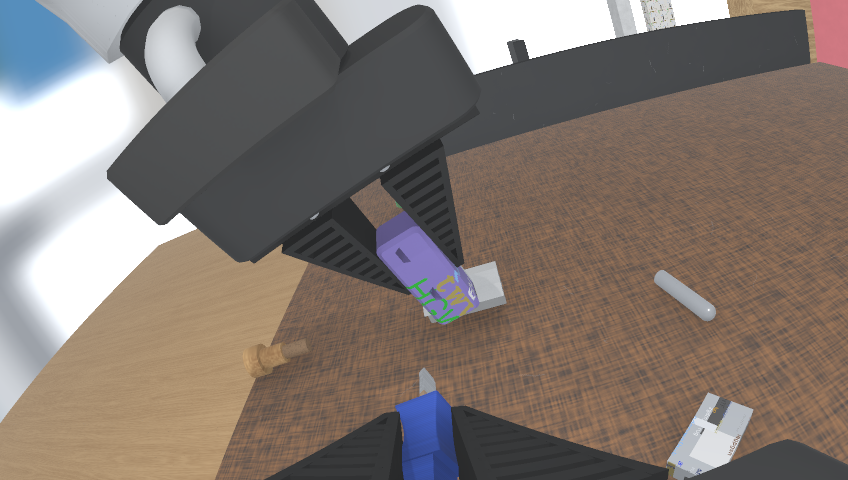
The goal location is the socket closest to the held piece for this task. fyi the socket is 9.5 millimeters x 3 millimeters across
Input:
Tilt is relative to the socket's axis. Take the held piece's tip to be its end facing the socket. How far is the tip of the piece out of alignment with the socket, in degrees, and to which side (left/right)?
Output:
5 degrees, right
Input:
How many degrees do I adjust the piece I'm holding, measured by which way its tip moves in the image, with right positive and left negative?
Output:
-5°
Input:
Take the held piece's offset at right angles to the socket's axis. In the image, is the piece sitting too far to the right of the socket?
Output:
Yes
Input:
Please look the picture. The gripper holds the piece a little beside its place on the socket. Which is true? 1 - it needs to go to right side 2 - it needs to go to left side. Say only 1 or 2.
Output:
2
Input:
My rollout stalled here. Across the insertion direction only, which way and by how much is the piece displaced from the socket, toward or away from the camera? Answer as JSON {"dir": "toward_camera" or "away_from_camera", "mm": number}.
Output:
{"dir": "away_from_camera", "mm": 1.7}
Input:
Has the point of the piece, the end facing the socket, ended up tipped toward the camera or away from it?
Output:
Away from it
